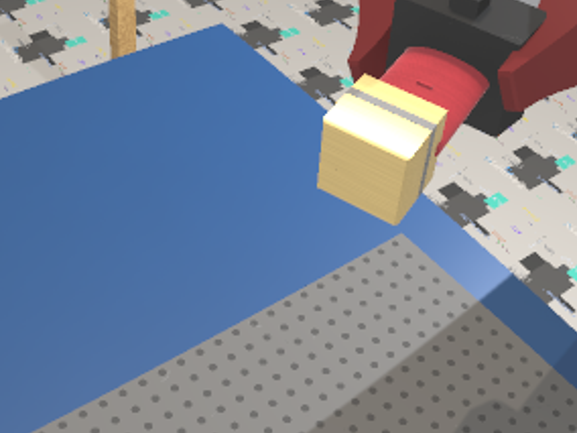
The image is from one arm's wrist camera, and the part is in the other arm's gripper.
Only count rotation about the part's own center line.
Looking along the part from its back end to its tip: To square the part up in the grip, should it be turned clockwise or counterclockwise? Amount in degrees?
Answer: Clockwise, 24 degrees
